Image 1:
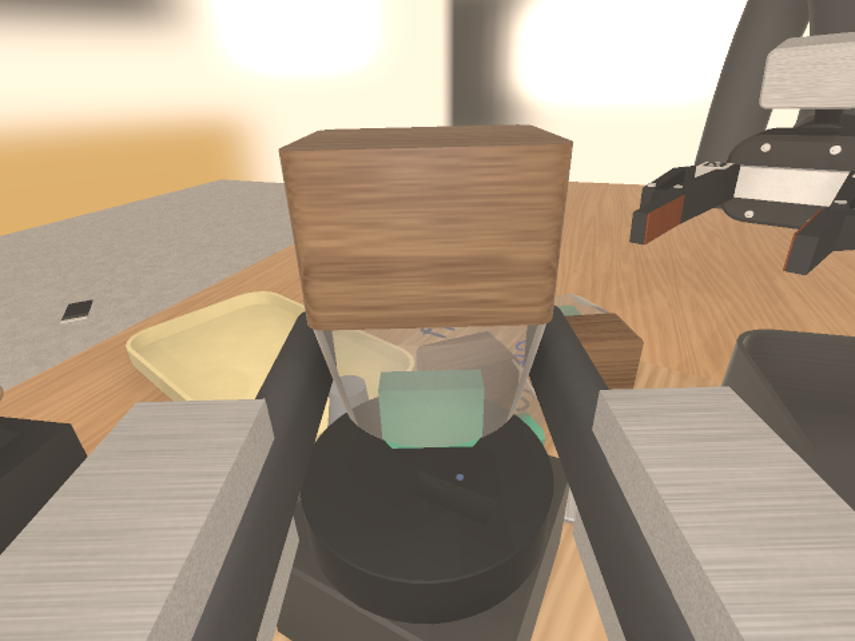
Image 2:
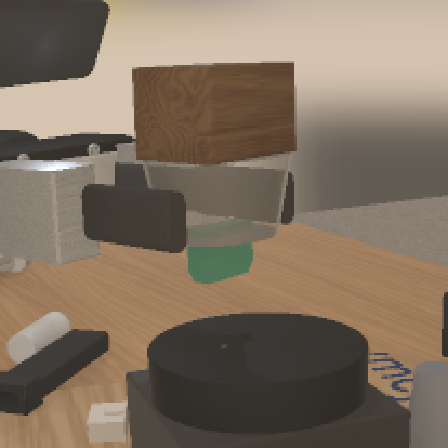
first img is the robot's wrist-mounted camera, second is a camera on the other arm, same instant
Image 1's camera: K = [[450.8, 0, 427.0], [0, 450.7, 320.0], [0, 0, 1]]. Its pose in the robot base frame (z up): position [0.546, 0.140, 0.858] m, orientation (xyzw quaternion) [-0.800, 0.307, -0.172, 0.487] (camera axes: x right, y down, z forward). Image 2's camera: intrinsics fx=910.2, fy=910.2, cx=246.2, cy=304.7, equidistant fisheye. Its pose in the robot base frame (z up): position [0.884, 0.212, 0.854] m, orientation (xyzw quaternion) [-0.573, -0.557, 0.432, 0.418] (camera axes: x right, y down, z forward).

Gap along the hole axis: 21 mm
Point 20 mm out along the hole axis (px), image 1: (449, 438)
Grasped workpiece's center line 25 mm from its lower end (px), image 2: (218, 200)
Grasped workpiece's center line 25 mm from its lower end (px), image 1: (430, 349)
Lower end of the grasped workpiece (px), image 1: (432, 438)
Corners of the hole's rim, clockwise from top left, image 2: (178, 342), (246, 332), (255, 339), (186, 350)
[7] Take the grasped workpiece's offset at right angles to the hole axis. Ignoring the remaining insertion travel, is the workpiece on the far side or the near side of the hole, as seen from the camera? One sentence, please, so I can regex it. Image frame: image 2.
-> It is on the far side.
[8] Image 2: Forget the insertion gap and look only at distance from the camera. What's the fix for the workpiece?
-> Move it toward the camera.
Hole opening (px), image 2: (217, 341)
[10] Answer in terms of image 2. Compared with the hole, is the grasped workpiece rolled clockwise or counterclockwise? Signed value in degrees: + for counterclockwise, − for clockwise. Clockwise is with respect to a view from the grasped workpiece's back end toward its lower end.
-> 29
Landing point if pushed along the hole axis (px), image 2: (224, 337)
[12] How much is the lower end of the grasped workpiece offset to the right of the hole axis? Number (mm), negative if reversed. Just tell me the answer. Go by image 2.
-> 2
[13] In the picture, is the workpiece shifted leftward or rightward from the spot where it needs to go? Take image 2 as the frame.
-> It's shifted rightward.
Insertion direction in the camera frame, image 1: [0.02, 0.88, 0.47]
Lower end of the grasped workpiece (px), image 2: (221, 276)
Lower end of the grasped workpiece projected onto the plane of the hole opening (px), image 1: (433, 498)
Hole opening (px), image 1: (449, 495)
